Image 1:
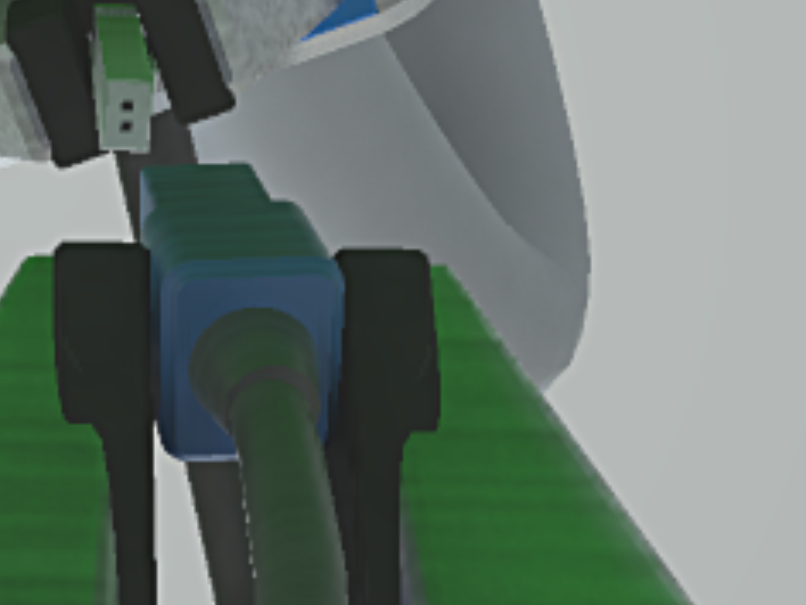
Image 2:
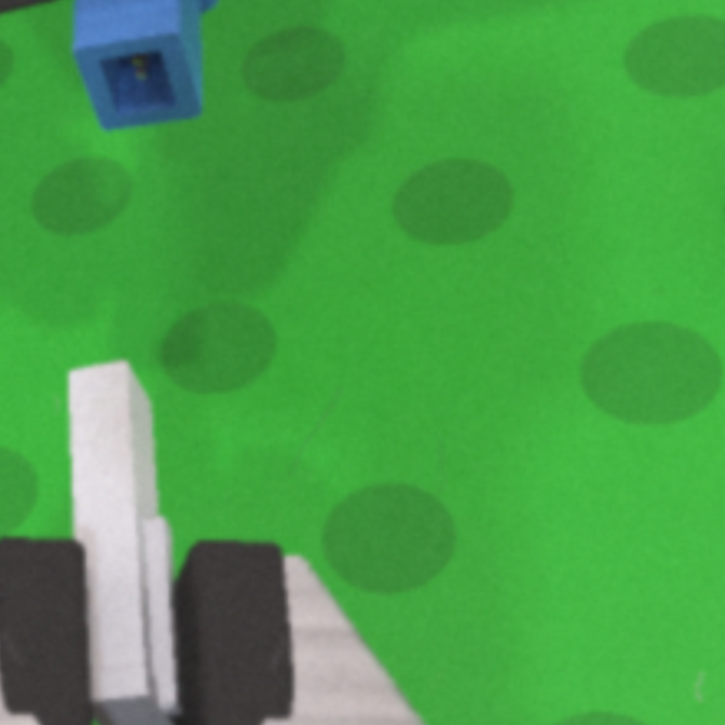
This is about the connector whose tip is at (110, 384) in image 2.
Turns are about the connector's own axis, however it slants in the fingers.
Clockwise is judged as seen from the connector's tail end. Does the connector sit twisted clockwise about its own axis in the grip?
no
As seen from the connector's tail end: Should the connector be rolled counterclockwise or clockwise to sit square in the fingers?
clockwise
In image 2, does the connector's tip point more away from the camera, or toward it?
away
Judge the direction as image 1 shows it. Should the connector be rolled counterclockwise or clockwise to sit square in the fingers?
counterclockwise
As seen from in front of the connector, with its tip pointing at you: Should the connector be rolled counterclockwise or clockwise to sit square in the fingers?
counterclockwise
